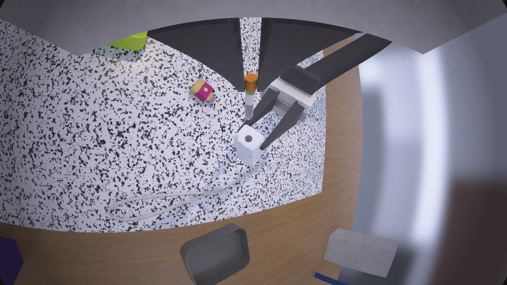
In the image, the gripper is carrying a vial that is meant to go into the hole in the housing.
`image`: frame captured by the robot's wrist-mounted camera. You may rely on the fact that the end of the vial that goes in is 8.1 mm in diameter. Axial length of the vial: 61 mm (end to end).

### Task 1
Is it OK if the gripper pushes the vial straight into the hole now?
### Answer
No. Tilt the vial's rear end 2.5° left, pivoting on its tip. Shift the vial 11.2 mm to the near side. Then guide it straight in.

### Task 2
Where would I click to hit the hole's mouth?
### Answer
(248, 138)

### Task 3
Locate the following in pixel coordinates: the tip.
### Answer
(248, 119)

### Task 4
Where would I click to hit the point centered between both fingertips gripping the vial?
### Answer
(251, 88)

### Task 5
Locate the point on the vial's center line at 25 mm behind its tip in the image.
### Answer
(249, 105)

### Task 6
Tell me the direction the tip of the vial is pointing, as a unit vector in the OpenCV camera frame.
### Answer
[-0.06, 0.41, 0.91]

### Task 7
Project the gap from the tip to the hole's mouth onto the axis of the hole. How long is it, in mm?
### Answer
Hard to tell from this far: roughly 19 to 40 mm. A closer look would help.

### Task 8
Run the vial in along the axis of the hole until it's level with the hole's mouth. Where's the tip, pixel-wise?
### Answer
(248, 129)
